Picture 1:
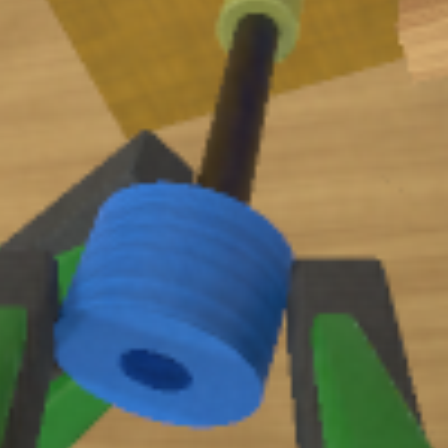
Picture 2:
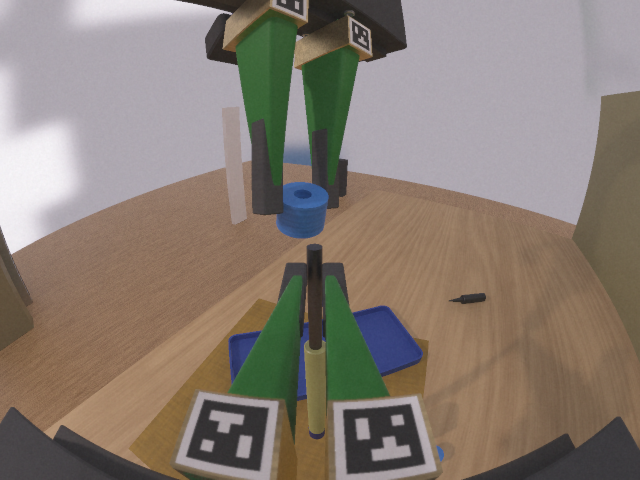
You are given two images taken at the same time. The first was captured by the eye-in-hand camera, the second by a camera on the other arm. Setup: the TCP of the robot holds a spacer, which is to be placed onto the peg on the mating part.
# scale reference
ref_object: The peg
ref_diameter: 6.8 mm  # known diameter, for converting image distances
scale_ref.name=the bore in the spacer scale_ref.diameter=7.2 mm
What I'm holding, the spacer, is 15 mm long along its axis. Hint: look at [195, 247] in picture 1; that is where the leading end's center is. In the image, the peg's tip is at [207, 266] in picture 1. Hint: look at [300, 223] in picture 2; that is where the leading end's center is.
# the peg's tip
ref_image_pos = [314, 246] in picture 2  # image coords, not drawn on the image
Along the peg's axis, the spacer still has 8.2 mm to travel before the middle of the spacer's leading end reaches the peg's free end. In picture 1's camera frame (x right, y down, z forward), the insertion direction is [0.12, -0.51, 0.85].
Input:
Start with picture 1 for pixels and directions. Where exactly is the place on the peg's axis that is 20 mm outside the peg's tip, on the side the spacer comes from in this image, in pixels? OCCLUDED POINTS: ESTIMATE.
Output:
[180, 391]
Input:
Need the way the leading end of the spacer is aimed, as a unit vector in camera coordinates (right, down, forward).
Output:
[0.24, -0.72, 0.65]
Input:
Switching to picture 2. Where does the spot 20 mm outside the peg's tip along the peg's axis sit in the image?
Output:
[314, 200]
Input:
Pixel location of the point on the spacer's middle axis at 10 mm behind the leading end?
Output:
[301, 204]
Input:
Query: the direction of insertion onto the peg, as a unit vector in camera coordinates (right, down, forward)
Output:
[0.00, 0.93, 0.37]
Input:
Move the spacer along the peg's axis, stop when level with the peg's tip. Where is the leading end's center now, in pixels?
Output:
[300, 241]
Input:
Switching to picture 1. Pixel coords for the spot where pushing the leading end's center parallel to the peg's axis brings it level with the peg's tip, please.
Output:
[206, 201]
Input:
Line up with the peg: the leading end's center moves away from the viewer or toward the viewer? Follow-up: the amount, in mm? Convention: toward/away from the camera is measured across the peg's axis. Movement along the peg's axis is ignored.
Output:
9 mm away
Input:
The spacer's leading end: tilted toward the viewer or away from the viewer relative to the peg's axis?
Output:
Toward
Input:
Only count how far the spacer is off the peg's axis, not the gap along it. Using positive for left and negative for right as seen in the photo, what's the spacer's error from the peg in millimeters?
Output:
+2 mm
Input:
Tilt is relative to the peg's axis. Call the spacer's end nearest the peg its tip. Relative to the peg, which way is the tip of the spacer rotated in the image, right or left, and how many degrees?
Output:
Right, 5 degrees
